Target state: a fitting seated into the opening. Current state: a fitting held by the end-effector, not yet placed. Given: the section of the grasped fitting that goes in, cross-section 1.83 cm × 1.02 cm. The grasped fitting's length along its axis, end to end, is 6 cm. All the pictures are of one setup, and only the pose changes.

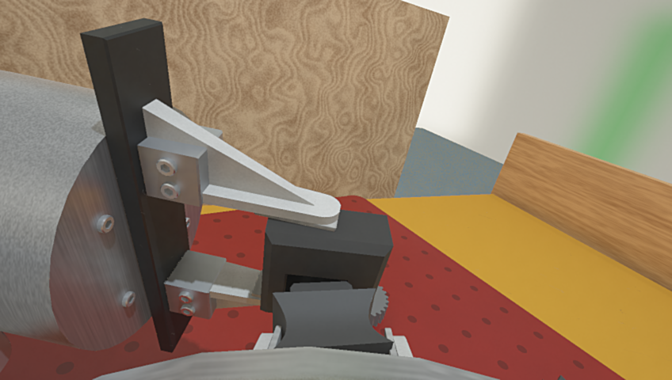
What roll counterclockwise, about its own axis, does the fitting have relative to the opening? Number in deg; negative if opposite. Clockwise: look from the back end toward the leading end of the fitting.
4
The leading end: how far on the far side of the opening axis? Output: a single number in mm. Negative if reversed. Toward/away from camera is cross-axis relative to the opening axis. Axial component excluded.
-3.5
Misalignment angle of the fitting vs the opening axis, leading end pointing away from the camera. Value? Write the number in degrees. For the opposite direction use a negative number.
6
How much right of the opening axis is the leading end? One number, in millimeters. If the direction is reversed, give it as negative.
1.7
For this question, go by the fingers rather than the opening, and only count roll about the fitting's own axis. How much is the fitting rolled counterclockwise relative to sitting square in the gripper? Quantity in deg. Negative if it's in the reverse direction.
-5
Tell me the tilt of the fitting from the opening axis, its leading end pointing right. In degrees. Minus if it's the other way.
-7
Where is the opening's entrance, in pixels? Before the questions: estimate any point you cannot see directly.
[314, 289]

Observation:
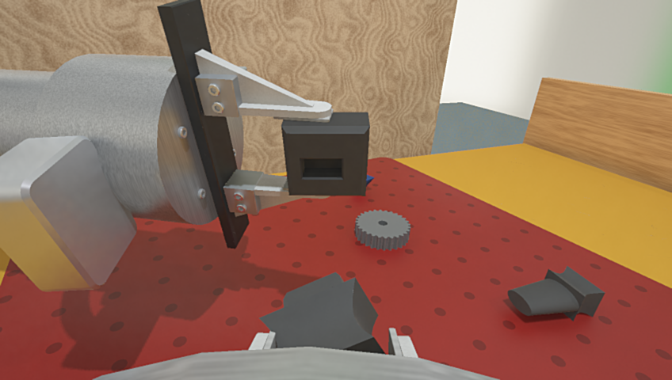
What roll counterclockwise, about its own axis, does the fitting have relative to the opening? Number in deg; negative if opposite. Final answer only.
22
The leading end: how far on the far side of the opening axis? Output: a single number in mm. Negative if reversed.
-0.3
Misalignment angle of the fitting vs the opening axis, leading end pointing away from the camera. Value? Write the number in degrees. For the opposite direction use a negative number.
1
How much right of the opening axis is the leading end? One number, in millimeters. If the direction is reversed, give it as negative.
2.0
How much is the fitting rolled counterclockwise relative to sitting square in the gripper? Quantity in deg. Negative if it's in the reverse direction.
22
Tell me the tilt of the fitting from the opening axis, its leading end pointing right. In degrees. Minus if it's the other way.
-13
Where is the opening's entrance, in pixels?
[321, 169]

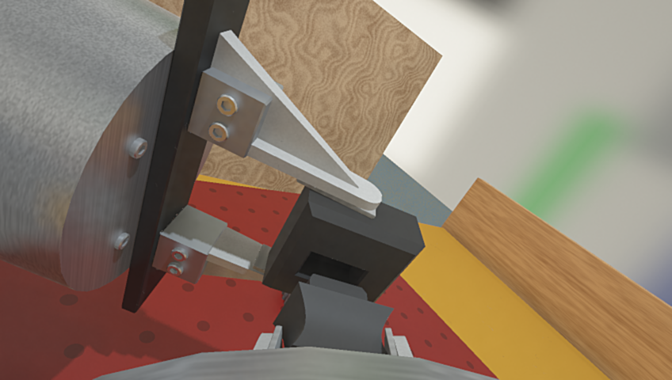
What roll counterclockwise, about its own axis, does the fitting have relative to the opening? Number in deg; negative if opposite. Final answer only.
2
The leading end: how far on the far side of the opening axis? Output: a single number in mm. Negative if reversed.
2.5
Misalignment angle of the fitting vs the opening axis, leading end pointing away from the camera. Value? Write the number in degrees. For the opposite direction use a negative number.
-2
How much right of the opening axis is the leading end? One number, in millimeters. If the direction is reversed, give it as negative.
0.1
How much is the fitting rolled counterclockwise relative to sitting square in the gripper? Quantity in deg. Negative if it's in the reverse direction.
-25
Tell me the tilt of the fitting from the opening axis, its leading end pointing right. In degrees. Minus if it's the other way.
0
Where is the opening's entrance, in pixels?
[331, 273]

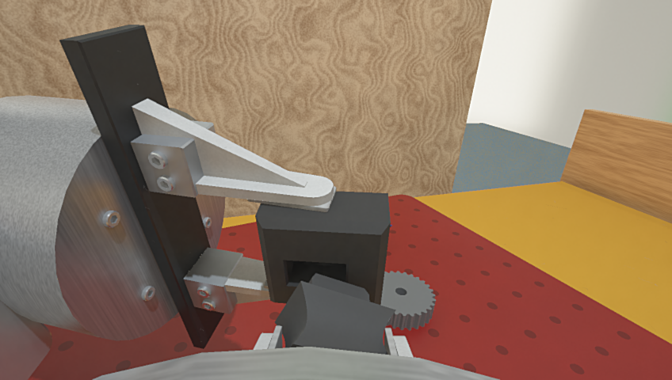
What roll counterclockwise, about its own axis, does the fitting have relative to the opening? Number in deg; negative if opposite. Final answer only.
-25
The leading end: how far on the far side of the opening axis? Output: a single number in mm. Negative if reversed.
1.1
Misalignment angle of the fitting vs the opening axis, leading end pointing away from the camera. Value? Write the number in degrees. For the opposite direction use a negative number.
-2
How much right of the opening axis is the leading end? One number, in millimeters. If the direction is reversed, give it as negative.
6.1
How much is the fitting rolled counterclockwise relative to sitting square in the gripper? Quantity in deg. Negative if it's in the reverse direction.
-25
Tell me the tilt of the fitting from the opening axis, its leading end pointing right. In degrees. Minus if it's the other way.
-4
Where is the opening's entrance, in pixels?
[316, 275]

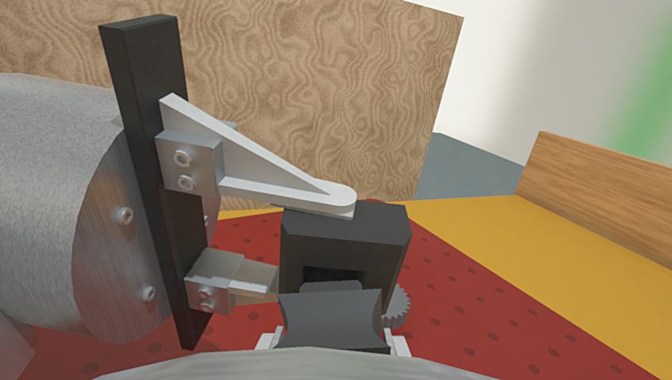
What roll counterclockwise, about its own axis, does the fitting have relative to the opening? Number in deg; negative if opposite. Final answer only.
11
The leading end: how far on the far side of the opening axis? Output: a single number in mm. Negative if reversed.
-0.1
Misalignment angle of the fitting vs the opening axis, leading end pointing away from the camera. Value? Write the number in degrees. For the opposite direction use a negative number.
2
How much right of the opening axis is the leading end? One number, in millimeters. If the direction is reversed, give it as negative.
0.0
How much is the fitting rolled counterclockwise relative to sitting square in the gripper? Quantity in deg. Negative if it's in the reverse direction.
4
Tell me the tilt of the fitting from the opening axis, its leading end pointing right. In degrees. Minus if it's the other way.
-1
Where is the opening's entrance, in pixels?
[332, 281]

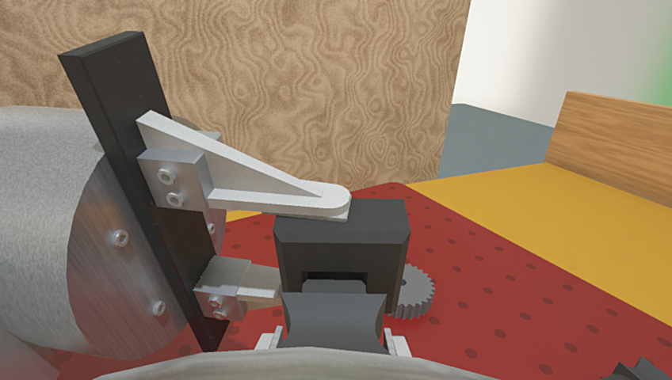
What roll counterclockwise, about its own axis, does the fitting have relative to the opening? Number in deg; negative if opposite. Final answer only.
0
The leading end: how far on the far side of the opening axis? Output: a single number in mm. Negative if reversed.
0.0
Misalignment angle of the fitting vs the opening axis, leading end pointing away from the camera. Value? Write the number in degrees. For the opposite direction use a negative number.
0
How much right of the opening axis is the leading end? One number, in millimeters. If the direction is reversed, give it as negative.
0.0
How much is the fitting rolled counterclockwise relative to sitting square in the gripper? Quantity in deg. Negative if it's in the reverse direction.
0
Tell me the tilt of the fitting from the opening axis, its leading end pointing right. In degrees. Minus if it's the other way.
0
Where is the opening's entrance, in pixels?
[334, 284]

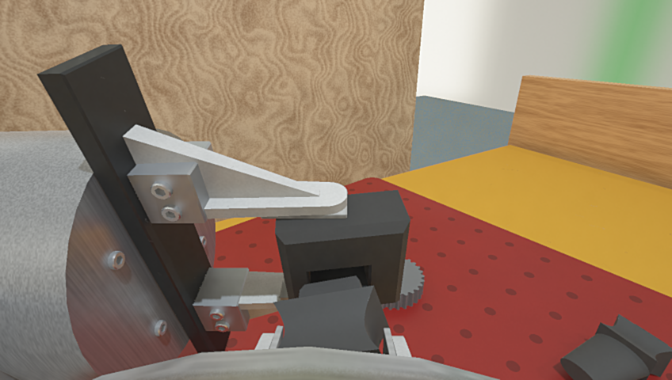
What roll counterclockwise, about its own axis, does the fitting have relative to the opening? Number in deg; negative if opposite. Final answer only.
15
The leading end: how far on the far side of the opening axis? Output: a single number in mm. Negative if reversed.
-0.3
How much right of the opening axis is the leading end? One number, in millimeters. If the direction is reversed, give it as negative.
-2.0
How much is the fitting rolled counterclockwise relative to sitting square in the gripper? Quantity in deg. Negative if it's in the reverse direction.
17
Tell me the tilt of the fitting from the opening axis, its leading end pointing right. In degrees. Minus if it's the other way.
7
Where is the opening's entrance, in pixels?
[339, 280]
